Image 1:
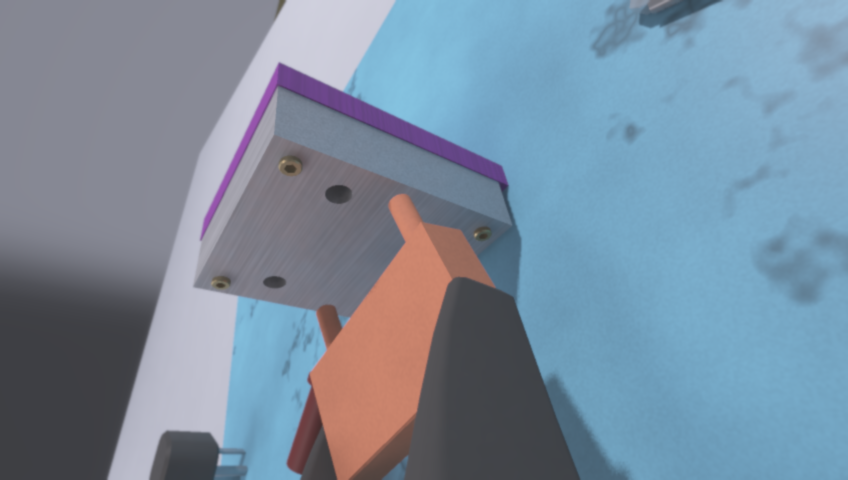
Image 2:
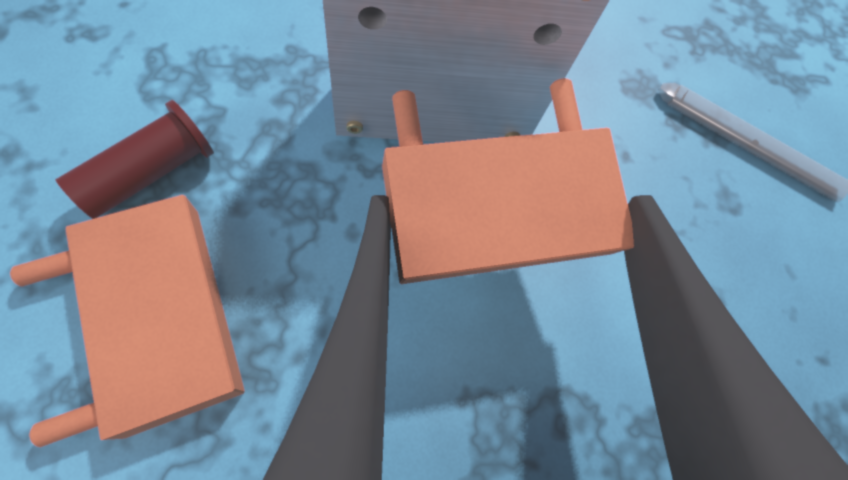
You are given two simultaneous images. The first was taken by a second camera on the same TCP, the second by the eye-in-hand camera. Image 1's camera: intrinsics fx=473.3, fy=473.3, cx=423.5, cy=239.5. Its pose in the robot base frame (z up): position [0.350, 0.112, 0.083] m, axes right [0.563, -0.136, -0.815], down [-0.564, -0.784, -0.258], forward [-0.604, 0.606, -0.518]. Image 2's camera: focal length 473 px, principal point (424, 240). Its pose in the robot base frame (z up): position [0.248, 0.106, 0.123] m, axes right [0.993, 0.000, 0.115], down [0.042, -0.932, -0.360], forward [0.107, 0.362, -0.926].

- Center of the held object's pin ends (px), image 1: (358, 259)
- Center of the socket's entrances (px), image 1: (303, 242)
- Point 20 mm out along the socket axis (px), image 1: (302, 315)
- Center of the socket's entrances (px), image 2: (461, 26)
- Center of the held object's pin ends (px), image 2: (484, 88)
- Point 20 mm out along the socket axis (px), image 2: (464, 105)
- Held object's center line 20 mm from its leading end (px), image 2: (499, 171)
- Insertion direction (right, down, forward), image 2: [0.00, -0.93, 0.36]
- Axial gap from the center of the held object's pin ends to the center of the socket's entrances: 6.5 mm
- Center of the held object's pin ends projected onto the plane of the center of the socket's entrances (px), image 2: (482, 65)
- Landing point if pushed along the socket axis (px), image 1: (357, 237)
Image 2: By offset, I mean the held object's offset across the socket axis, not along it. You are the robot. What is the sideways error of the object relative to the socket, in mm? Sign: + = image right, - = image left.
+4.2 mm
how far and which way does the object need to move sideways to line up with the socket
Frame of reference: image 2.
4.2 mm left
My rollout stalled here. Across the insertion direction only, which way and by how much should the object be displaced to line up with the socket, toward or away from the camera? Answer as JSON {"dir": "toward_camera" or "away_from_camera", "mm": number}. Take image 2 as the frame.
{"dir": "toward_camera", "mm": 12.2}
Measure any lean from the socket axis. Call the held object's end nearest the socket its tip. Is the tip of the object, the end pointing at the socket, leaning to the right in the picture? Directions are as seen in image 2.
No
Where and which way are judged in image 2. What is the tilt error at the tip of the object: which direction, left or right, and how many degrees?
Left, 7°
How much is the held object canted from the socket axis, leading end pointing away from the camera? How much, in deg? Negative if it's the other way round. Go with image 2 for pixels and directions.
-13
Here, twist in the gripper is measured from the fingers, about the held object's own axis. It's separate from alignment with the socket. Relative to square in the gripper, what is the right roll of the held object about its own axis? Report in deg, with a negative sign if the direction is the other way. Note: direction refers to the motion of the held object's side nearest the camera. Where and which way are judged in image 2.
8
